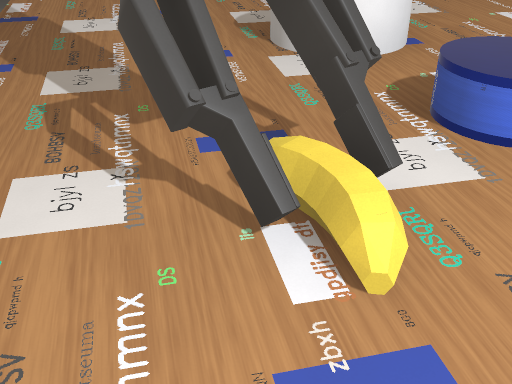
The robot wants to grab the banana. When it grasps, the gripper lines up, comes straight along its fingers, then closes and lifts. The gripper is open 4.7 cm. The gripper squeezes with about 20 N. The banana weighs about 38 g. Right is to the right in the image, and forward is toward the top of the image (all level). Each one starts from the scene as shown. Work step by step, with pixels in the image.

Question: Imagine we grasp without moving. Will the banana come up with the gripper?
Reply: Open fingertips: (289, 213) and (376, 176)
Their height above the table: 1.1 cm
Way in: clear.
The fingers overlap it by 2.8 cm from their tips.
Width at the pads: 2.9 cm
Once gripped, the pads press on it about 5° from head-on.
Weight: about 38 g
Center of mass: (325, 192)
The pads can hold that.
Answer: Yes.

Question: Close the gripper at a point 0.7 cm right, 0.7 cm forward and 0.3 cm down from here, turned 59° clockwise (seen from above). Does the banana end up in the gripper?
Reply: Open fingertips: (295, 181) and (408, 202)
Their height above the table: 0.8 cm
Way in: a finger hits the banana at (300, 136).
Answer: No.
